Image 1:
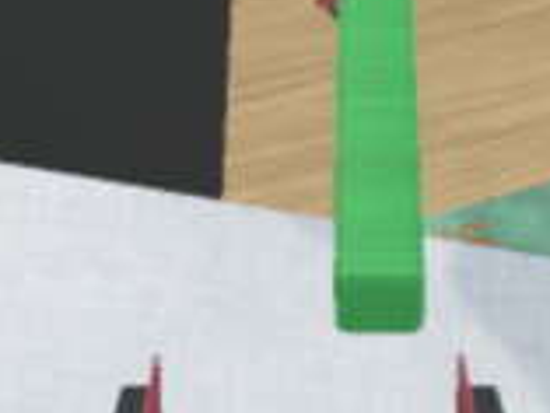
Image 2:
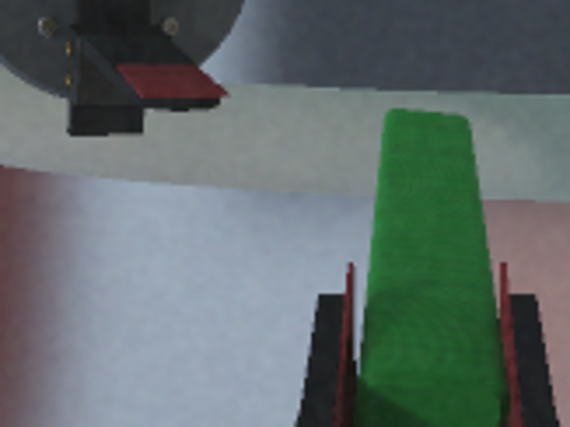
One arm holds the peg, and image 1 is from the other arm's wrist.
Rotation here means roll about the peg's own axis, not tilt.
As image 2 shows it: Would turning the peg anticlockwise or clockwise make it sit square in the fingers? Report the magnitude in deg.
6 degrees anticlockwise
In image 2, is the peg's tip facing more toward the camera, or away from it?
away
